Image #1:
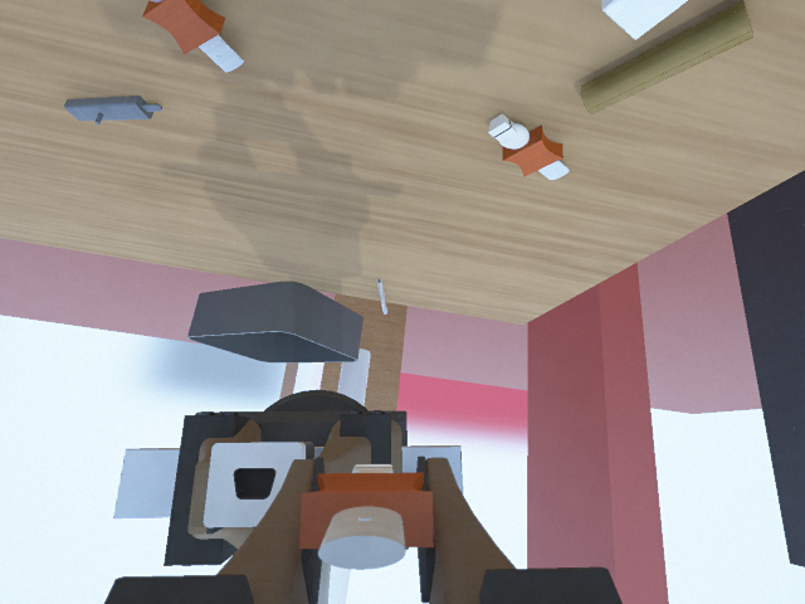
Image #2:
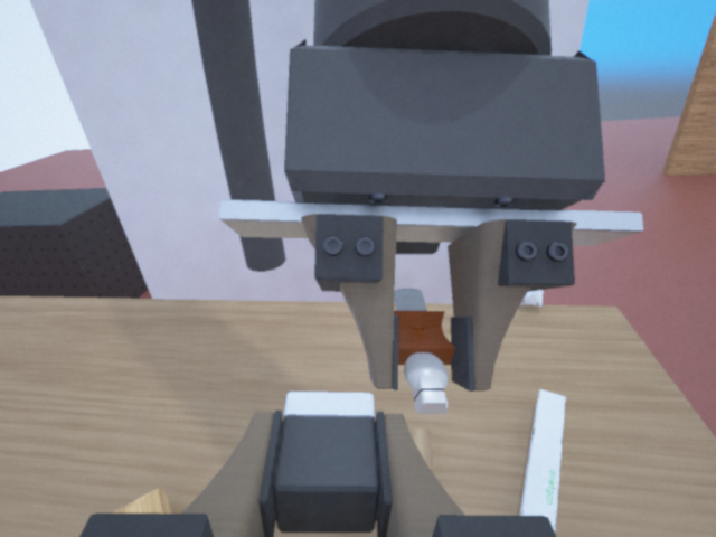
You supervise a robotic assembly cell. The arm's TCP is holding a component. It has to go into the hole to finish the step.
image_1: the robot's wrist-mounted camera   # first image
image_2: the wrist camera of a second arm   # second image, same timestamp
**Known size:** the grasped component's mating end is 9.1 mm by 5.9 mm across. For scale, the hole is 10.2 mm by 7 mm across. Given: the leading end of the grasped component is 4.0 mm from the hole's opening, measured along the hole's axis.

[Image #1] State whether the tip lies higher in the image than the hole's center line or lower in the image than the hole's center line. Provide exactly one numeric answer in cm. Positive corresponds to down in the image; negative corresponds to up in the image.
-0.16

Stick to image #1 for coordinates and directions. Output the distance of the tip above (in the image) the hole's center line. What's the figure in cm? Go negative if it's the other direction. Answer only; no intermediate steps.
+0.16

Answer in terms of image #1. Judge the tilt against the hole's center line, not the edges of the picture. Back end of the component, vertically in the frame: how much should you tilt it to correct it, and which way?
6°, up

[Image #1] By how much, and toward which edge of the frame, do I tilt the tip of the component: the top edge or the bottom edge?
6° toward the bottom edge

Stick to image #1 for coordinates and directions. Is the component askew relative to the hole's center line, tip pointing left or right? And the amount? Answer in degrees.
right, 1°

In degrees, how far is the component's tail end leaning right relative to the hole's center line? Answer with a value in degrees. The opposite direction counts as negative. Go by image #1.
-1
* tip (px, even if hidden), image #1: (373,477)
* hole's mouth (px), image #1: (254,483)
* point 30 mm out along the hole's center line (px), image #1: (207,499)
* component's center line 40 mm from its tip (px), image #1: (365,530)
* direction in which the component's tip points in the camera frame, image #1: [-0.02, 0.22, 0.98]
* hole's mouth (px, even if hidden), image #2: (329,416)
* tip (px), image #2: (433,408)
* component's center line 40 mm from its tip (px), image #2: (411,308)
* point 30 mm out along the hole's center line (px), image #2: (332,338)
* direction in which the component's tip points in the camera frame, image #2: [0.03, 0.61, -0.79]
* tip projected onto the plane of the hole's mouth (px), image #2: (436,421)
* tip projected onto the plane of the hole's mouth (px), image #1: (373,475)

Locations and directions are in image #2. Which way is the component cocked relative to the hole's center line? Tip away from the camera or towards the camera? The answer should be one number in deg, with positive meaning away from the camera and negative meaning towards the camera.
+6

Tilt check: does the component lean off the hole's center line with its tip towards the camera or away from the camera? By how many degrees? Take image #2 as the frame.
away, 6°
